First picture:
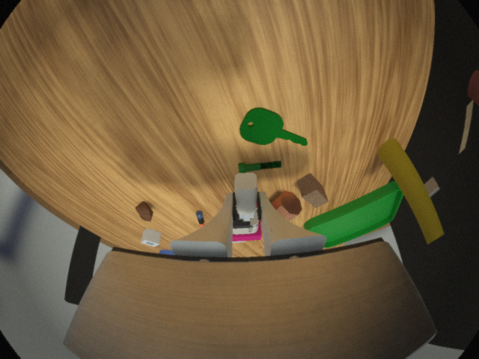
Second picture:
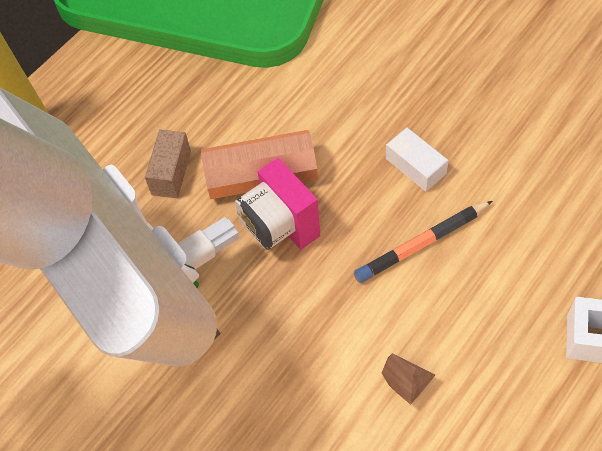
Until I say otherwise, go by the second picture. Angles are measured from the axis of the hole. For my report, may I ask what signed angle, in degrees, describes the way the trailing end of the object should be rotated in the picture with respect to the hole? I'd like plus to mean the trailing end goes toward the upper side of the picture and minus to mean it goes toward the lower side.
-2°
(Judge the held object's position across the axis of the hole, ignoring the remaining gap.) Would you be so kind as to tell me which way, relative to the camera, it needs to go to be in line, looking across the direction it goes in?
Away from the camera
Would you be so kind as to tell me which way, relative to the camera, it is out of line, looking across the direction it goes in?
Toward the camera
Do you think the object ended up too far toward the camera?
Yes
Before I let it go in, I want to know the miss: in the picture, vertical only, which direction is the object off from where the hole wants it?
Up
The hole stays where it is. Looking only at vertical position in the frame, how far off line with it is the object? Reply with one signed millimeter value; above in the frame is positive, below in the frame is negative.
+3 mm
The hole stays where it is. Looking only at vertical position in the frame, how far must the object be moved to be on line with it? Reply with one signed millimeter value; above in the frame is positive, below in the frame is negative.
-3 mm
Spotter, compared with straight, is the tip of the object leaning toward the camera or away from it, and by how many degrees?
Away from the camera, 4°
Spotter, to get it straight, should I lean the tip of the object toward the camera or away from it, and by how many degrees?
Toward the camera, 4°
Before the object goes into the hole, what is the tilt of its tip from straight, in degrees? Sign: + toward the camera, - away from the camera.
-4°
